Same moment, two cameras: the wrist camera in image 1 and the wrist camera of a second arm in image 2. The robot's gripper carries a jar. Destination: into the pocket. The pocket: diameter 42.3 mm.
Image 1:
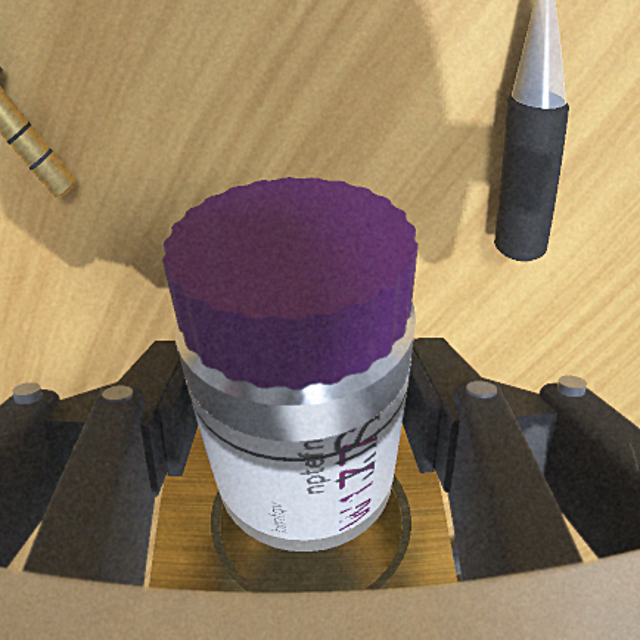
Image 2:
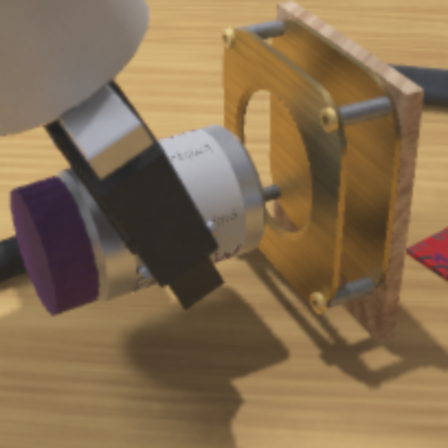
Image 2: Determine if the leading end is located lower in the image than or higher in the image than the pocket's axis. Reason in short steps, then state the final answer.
Leading end at (237, 185), pocket at (271, 162)
Gap along the axis ≈ 11.7 mm
Pushed straight in, it lands at (273, 175)
Its miss has a component of 13.0 px toward the bottom of the picture
Scale that way ≈ 3.48 px/mm
Offset = 13.0 / 3.48 = 3.7 mm
=> lower
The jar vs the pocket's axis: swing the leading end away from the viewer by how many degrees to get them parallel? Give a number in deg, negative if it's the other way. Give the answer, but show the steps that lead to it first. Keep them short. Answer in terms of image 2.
If it were straight, the jar would be seen about 68° from end-on
It's seen about 67° from end-on
Its rear end leans 68 - 67 = 1° toward the viewer, so its leading end points away from the viewer
=> -1
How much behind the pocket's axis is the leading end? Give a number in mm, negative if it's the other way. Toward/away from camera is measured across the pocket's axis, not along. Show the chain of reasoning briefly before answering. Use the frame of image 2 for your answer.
Image 2: leading end at (237, 185), pocket at (271, 162)
Image 1: leading end at (305, 478), pocket at (311, 517)
Let g be the gap along the axis, d the offset away from image 2's camera, and s the offset downward in image 2
s ≈ 3.7 mm
In image 2 it looks 11.2 mm out along the axis: 0.91 g + 0.42 d = 11.2
In image 1 it looks -1.3 mm across the axis (right is positive): 0.79 d - 0.61 s = -1.3
Solving: g = 11.7 mm, d = 1.2 mm
=> 1.2
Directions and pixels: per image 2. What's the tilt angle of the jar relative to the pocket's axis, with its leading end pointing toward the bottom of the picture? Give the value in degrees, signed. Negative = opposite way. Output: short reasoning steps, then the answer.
Leading end at (237, 185)
50 mm back along its center line: (72, 239)
If it were straight, that would be at (69, 231)
The difference has a component of 8.0 px toward the bottom of the picture
At about 3.74 px/mm, that's 8.0 / 3.74 = 2.1 mm
Its rear end leans asin(2.1 / 50) = 2° that way, so its leading end points toward the top of the picture
=> -2
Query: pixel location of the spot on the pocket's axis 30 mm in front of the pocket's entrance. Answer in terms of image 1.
(312, 446)
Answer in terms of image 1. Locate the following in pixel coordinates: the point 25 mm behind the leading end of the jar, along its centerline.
(300, 405)
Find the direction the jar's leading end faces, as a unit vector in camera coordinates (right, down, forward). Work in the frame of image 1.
[0.03, 0.79, 0.62]
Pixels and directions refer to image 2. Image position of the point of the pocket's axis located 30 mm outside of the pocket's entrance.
(176, 188)
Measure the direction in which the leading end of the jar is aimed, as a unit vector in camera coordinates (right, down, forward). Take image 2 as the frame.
[0.89, -0.30, 0.33]
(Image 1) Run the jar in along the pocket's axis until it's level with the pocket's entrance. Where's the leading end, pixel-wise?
(305, 503)
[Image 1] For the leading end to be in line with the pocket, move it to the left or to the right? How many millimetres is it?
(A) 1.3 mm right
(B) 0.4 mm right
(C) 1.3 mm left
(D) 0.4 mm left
A
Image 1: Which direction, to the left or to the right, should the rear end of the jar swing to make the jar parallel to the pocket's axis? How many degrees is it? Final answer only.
2 degrees right
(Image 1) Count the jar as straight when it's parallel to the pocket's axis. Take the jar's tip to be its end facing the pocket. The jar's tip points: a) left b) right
b
